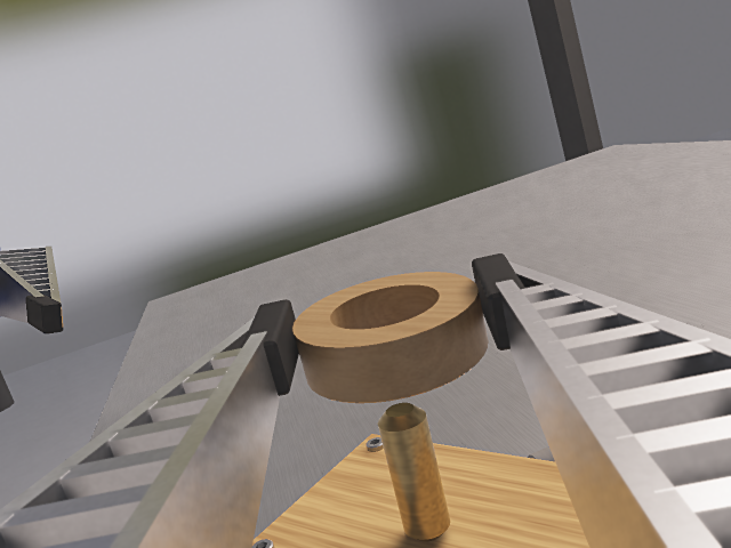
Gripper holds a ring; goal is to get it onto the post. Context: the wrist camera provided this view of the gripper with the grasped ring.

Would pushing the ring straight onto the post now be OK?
Yes. It's lined up and straight, so push it straight on.
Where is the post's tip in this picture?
(399, 409)
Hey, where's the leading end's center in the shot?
(396, 357)
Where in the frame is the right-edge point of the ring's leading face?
(486, 336)
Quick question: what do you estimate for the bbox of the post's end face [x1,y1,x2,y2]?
[385, 402, 413, 416]
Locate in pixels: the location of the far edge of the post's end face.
(398, 403)
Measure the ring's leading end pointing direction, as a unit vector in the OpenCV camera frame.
[0.22, 0.93, 0.29]
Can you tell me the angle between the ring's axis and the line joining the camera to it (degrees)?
66.3
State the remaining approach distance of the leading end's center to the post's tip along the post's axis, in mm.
10 mm
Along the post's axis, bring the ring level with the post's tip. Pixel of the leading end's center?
(408, 407)
